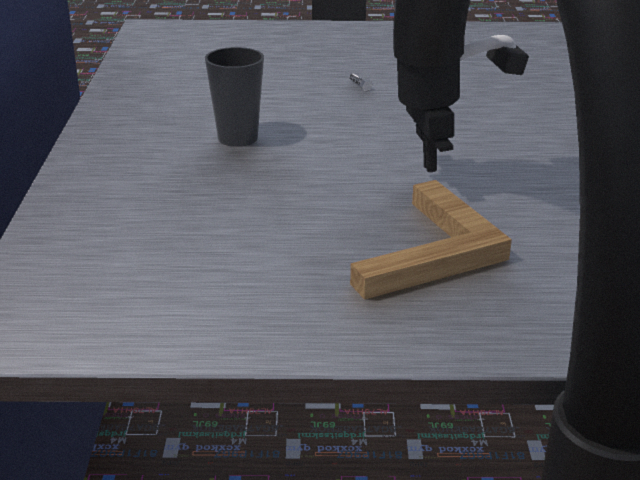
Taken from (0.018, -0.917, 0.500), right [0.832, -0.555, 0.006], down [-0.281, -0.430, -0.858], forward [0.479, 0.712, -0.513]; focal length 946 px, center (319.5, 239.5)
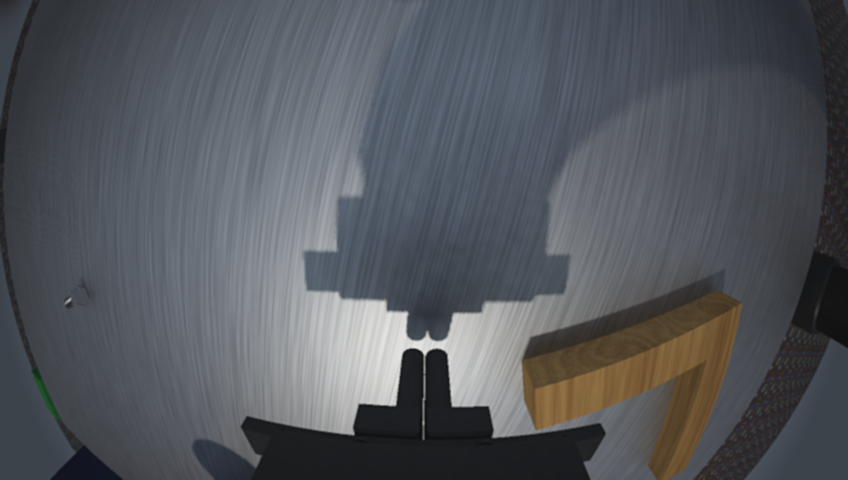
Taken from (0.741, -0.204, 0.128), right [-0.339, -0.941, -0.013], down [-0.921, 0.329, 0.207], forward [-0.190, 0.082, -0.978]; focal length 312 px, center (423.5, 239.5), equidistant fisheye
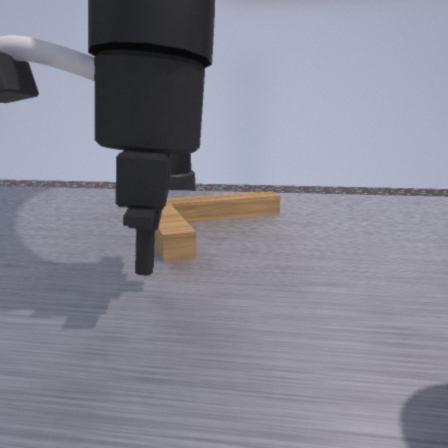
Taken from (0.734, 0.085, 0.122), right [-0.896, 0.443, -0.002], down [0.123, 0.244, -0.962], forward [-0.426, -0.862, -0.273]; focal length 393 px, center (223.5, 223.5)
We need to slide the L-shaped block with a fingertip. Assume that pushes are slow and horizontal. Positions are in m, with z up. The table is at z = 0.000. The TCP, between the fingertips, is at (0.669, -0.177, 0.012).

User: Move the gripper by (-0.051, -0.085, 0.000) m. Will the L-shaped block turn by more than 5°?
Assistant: No

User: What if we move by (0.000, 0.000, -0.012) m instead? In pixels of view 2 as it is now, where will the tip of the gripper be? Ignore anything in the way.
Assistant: (425, 343)

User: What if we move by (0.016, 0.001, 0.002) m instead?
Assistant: (409, 330)

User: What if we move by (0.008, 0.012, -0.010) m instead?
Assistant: (394, 338)

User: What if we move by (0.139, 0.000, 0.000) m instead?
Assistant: (306, 46)
